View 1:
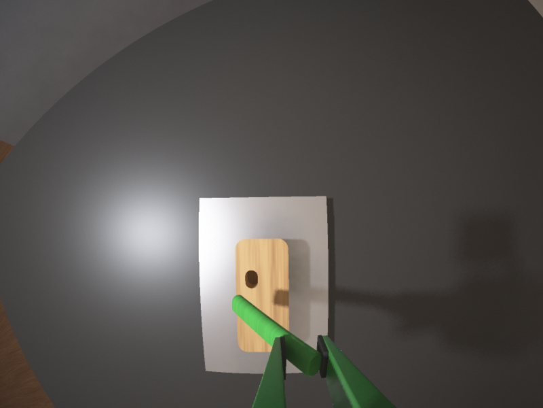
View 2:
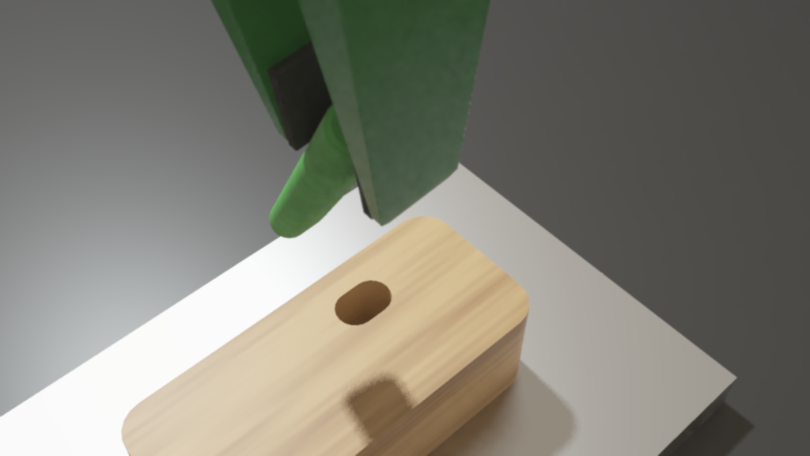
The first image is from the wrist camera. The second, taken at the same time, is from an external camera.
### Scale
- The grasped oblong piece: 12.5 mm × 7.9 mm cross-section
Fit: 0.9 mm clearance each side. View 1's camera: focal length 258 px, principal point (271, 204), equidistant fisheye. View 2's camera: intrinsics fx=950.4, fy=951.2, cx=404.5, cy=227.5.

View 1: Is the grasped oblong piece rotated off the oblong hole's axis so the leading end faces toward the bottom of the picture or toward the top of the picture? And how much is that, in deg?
9° up
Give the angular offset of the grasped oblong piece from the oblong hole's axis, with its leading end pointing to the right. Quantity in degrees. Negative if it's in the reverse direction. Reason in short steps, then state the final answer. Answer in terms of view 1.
Leading end at (237, 303)
50 mm back along its center line: (281, 340)
If it were straight, that would be at (222, 329)
The difference has a component of 57.8 px to the right
At about 2.18 px/mm, that's 57.8 / 2.18 = 26.5 mm
Its rear end leans asin(26.5 / 50) = 32° that way, so its leading end points to the left
Final answer: -32
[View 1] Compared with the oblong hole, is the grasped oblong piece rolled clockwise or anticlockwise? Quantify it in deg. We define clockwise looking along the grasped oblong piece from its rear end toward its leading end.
1° clockwise
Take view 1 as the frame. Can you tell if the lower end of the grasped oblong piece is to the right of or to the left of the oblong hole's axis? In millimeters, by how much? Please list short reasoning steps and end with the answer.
Leading end at (237, 303), oblong hole at (251, 279)
Gap along the axis ≈ 33.8 mm
Pushed straight in, it lands at (243, 292)
Its miss has a component of 8.3 px to the left
Scale that way ≈ 1.32 px/mm
Offset = 8.3 / 1.32 = 6.3 mm
Final answer: 6.3 mm left
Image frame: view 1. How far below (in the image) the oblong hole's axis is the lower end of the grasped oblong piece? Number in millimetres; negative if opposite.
10.5
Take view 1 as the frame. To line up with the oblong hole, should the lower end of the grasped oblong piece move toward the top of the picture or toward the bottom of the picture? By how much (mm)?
10.5 mm up
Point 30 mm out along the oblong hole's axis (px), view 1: (247, 286)
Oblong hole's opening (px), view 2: (363, 302)
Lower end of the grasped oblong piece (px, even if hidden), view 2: (298, 213)
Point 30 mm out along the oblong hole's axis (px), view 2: (358, 217)
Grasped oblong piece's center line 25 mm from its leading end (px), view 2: (315, 189)
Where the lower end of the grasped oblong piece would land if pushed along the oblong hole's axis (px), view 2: (310, 310)
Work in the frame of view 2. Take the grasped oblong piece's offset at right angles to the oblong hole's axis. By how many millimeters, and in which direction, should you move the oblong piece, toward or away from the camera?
0.7 mm away from the camera
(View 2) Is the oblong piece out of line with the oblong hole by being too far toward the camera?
Yes
